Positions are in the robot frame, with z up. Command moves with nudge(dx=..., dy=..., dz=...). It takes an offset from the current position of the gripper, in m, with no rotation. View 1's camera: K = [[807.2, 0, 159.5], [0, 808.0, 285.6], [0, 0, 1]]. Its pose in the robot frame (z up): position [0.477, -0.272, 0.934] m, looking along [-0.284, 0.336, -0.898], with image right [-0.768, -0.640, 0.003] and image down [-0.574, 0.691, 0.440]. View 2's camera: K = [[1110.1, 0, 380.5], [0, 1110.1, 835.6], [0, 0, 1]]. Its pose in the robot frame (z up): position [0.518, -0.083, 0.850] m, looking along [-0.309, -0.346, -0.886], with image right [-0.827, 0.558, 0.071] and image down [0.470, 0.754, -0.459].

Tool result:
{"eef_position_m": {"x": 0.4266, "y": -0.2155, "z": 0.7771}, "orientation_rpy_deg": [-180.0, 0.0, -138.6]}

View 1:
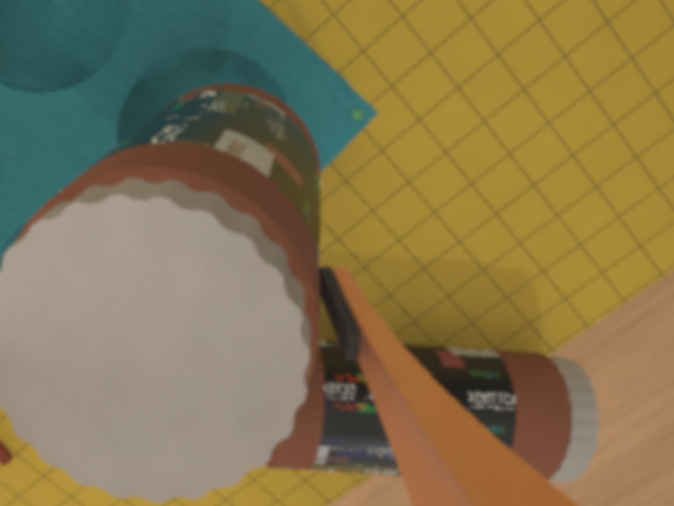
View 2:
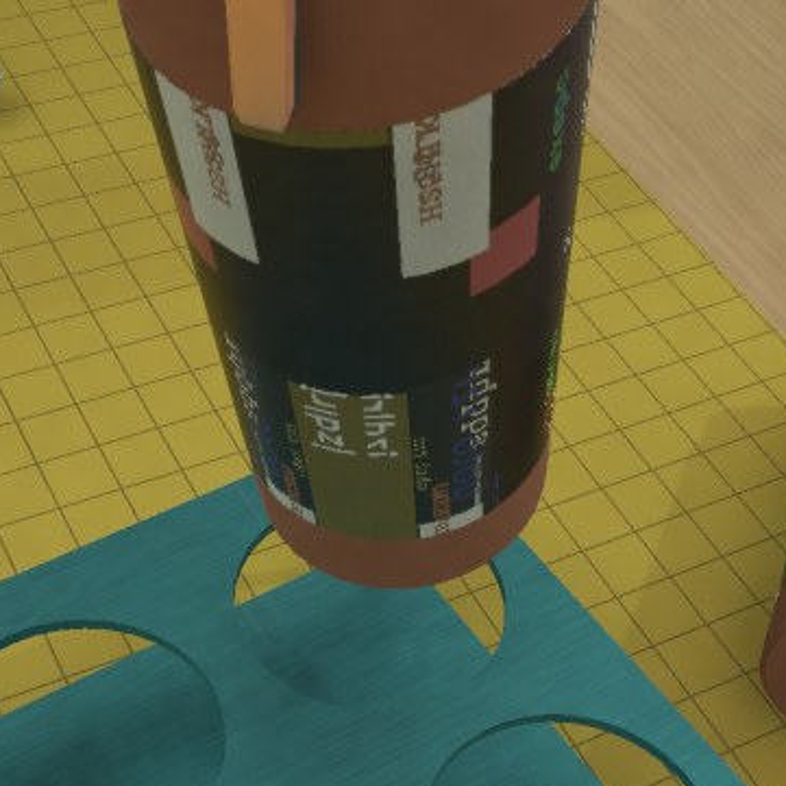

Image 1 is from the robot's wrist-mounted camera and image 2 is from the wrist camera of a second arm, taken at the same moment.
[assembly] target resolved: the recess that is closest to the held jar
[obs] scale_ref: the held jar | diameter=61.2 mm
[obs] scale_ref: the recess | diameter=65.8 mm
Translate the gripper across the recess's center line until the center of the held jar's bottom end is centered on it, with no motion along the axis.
nudge(dx=0.0062, dy=0.0015, dz=0.0000)
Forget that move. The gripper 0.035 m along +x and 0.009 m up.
nudge(dx=0.0350, dy=0.0000, dz=0.0090)
